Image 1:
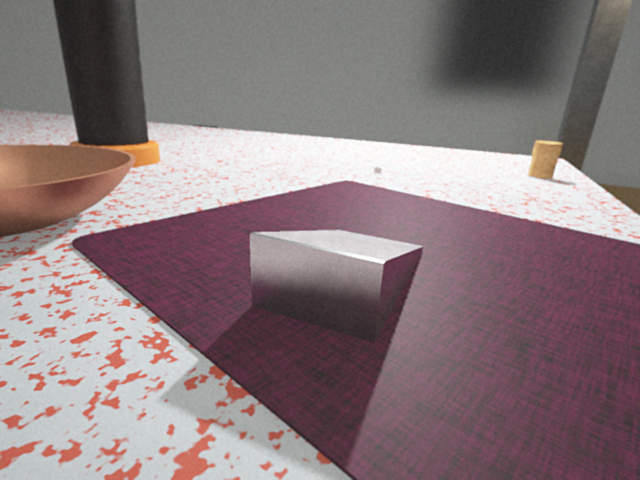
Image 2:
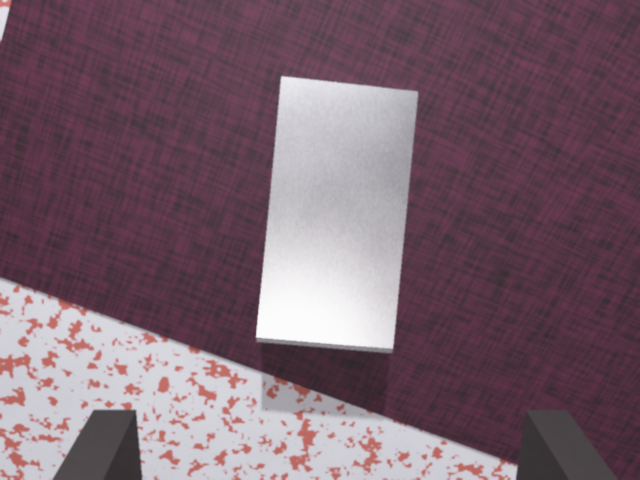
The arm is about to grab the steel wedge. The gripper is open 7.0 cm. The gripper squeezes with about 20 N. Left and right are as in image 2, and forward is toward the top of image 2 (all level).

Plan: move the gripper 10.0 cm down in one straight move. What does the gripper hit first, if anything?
Nothing

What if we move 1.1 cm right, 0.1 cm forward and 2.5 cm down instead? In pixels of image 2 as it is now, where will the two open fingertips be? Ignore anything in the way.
(218, 367) and (526, 368)

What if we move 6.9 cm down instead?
(203, 294) and (438, 295)

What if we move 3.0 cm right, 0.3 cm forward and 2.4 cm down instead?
(303, 359) and (613, 360)
